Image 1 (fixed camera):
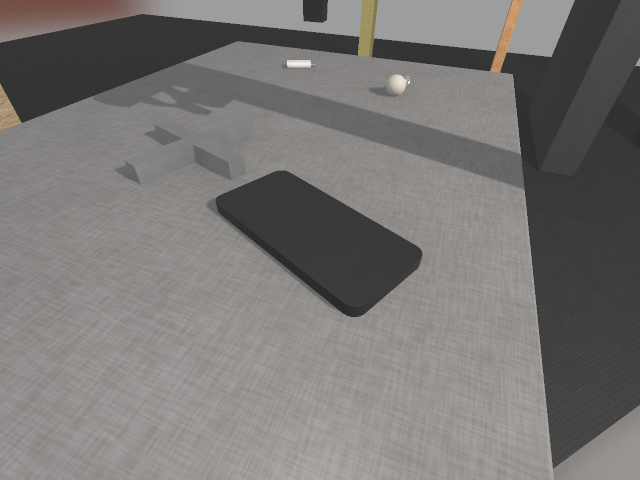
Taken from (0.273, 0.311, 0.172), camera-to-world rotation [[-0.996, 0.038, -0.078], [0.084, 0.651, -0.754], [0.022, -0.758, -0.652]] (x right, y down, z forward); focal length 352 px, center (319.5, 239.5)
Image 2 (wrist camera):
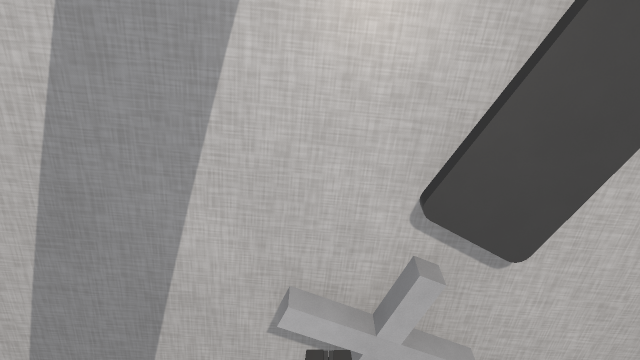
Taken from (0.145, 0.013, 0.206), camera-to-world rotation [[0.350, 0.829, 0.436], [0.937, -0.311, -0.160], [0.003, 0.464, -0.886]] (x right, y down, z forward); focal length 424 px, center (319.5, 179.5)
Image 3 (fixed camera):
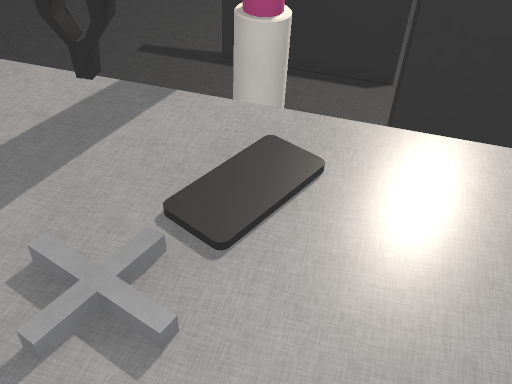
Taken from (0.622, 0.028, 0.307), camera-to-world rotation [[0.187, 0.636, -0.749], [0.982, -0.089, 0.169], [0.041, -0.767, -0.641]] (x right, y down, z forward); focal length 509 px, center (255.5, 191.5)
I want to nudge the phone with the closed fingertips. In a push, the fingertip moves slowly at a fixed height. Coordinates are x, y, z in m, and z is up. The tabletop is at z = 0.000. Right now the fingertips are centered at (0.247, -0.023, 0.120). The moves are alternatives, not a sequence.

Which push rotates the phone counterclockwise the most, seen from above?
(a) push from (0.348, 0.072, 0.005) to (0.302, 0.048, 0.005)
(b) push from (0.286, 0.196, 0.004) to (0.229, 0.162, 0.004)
(b)
